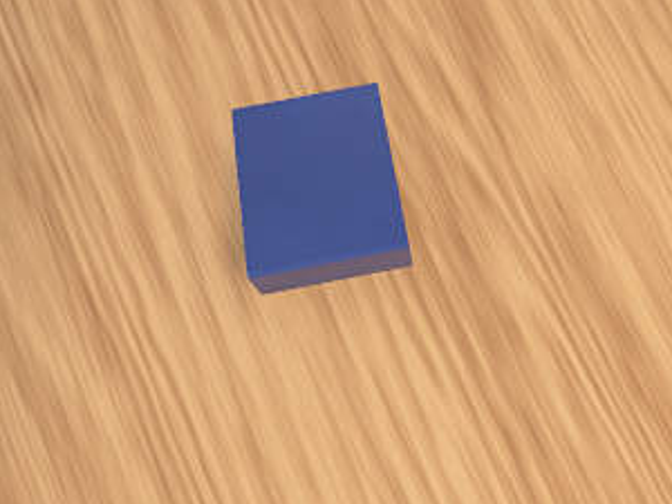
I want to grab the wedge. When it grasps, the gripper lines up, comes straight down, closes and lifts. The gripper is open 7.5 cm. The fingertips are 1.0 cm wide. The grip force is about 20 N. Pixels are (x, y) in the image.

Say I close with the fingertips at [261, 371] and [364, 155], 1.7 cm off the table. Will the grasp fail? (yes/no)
yes
